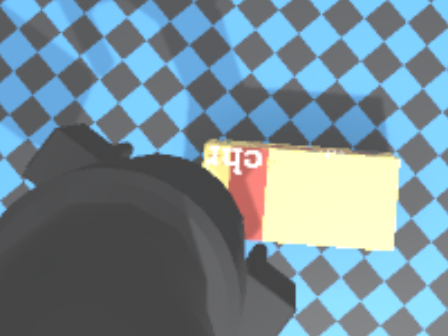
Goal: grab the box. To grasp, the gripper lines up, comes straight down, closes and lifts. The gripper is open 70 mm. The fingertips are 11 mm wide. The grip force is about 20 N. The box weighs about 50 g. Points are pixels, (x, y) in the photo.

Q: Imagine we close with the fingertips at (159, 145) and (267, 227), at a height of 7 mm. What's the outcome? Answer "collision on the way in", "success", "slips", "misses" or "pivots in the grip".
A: collision on the way in
